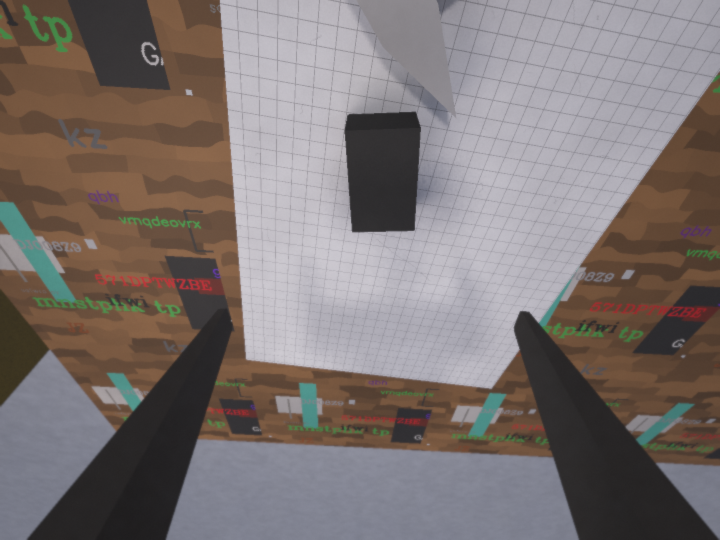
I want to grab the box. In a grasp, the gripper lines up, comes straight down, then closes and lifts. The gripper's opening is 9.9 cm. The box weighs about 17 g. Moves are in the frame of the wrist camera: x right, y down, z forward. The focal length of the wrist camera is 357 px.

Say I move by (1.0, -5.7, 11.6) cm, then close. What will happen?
It's held firmly, and lifts cleanly.
